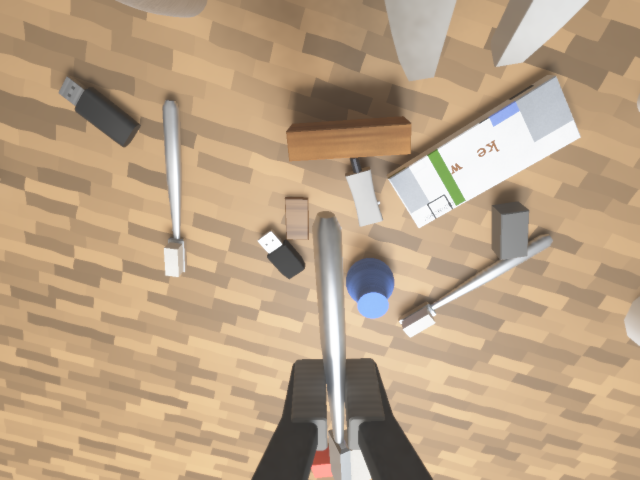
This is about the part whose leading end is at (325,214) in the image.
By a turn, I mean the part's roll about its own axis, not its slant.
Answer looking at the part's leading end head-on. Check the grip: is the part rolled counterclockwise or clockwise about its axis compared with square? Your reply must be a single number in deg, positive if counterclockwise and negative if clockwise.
22

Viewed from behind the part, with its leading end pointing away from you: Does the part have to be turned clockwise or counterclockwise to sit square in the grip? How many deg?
22° counterclockwise

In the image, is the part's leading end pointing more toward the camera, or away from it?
toward
